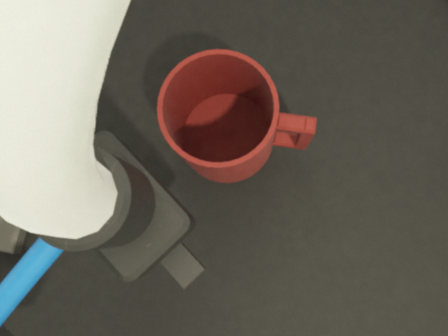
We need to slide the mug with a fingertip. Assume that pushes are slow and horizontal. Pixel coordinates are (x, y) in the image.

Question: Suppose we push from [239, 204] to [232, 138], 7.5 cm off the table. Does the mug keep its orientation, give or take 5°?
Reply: Yes
